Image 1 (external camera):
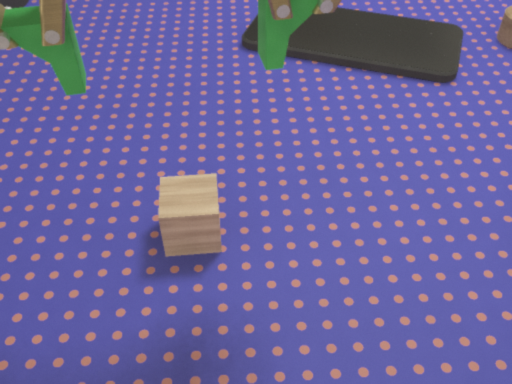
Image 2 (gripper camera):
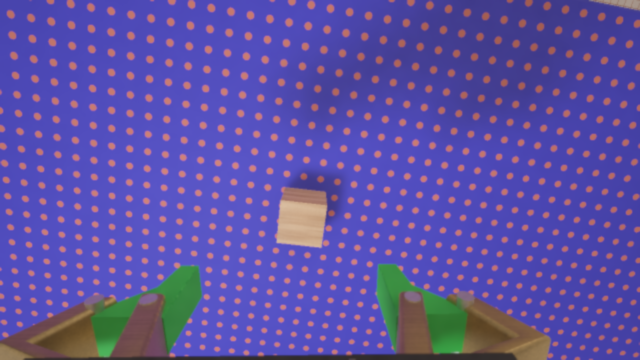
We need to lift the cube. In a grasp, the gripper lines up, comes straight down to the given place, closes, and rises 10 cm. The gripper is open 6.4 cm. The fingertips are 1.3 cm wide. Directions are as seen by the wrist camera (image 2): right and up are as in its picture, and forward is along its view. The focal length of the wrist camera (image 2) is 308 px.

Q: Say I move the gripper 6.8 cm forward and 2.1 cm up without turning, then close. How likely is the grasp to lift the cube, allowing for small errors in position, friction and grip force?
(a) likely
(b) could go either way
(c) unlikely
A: b

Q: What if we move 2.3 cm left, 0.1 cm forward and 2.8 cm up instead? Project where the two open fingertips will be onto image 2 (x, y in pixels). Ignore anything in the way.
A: [139, 204] and [314, 203]

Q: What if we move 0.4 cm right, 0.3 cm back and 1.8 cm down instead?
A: [208, 336] and [390, 334]

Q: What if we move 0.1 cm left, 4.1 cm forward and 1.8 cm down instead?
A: [231, 290] and [360, 289]

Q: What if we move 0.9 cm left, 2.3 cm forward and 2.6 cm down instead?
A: [199, 324] and [346, 322]

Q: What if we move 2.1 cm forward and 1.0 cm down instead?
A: [219, 289] and [368, 287]

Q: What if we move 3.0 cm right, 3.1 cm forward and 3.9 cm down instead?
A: [291, 343] and [429, 342]

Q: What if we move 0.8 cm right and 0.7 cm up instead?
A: [222, 262] and [398, 261]
